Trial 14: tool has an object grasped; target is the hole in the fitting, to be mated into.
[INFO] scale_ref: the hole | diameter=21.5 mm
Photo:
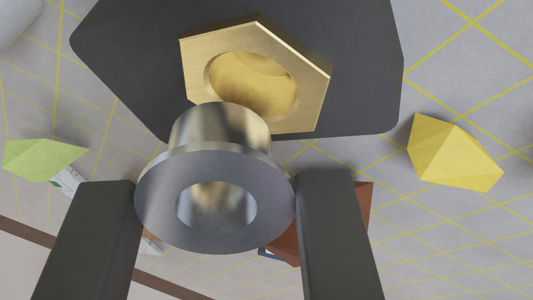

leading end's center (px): (221, 142)
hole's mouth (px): (250, 89)
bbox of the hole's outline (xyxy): [207, 54, 295, 119]
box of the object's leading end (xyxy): [170, 101, 271, 177]
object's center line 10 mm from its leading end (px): (218, 176)
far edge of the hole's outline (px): (240, 114)
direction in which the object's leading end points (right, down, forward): [-0.04, -0.67, 0.74]
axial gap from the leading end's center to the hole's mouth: 16.5 mm
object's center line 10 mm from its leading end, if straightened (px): (205, 182)
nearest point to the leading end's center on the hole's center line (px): (229, 145)
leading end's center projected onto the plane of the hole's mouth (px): (243, 86)
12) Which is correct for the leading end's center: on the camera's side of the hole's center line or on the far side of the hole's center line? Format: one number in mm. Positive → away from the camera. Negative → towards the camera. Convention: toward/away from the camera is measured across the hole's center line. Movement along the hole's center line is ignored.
0.0
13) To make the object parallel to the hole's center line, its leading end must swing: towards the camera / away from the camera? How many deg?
18° towards
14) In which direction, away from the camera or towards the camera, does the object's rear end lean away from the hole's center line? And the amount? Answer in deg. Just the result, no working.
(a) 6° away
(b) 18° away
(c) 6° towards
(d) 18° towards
d
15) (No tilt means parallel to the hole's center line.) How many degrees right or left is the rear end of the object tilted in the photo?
12° right.
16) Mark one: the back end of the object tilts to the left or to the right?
right
